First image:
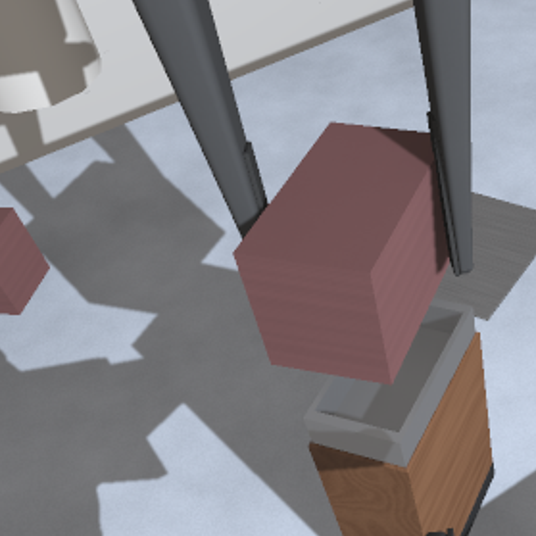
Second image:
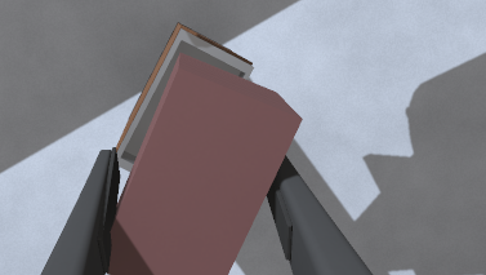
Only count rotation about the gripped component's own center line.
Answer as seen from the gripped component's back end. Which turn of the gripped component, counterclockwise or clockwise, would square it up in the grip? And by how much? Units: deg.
27 deg counterclockwise
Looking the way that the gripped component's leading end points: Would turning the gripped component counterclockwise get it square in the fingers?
yes
